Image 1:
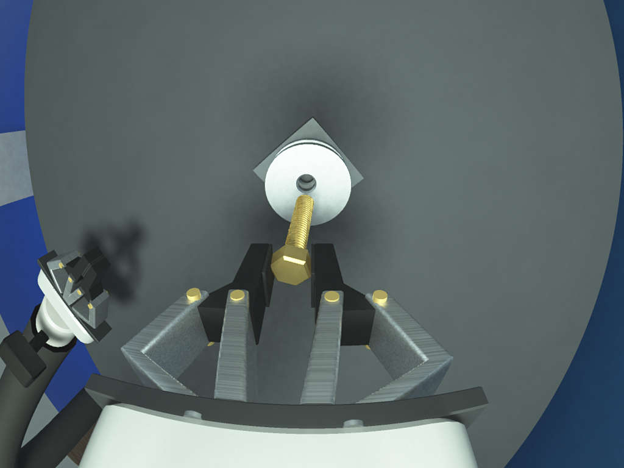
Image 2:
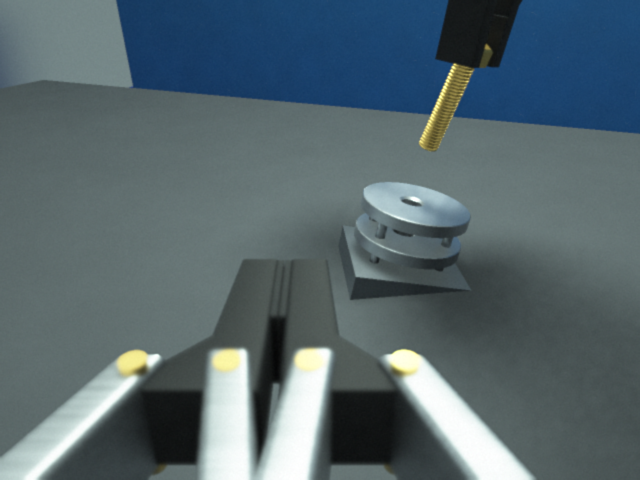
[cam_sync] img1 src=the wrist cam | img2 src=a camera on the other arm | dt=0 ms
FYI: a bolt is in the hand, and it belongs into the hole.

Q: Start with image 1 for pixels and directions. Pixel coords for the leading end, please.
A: (305, 201)
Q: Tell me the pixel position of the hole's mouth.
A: (306, 183)
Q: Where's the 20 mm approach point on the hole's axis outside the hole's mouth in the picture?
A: (305, 194)
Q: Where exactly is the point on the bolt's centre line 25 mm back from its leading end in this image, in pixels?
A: (299, 230)
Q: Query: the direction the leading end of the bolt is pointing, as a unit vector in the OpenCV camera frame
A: [0.10, -0.64, 0.76]
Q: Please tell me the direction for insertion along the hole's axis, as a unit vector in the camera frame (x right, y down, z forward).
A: [0.00, -0.47, 0.88]
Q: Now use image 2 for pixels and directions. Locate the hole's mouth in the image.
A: (411, 201)
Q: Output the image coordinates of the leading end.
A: (427, 146)
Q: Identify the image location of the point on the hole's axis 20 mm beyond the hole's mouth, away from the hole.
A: (421, 164)
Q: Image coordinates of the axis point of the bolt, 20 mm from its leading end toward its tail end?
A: (444, 110)
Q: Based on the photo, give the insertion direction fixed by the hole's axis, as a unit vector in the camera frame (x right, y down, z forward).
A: [-0.17, 0.89, 0.43]
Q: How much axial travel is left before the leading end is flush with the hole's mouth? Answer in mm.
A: 30 mm
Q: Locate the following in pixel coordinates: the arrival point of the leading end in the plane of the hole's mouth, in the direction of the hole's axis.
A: (413, 201)
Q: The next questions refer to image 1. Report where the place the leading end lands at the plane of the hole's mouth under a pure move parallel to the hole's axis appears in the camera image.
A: (306, 184)
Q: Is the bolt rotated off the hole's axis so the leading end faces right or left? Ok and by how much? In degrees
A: Right, 5 deg
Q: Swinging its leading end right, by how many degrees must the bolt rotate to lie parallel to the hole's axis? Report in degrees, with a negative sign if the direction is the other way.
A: -5
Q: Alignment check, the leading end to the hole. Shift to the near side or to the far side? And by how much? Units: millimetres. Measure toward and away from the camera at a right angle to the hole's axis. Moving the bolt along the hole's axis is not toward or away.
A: Near side, 1 mm
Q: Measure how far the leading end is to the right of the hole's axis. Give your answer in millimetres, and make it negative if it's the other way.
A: 0
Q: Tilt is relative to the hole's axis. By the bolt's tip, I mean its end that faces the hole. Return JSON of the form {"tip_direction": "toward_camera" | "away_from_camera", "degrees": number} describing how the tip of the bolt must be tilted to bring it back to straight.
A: {"tip_direction": "away_from_camera", "degrees": 12}
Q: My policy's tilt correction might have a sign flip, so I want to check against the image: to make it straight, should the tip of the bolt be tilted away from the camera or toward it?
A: The tip should be tilted away from the camera.
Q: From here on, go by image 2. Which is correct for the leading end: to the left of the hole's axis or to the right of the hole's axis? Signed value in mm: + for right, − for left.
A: 1
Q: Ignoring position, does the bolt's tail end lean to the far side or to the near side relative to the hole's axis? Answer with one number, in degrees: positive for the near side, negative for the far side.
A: 10
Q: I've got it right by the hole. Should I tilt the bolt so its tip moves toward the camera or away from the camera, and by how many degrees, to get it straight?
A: Tip toward the camera, 10°
